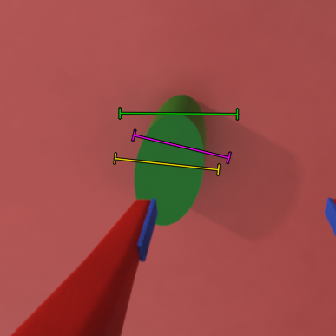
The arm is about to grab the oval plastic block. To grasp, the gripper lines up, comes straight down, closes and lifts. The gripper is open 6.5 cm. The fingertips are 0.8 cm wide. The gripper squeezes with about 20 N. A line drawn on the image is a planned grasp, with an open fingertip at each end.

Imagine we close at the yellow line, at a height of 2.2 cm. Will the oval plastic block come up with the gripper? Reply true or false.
true
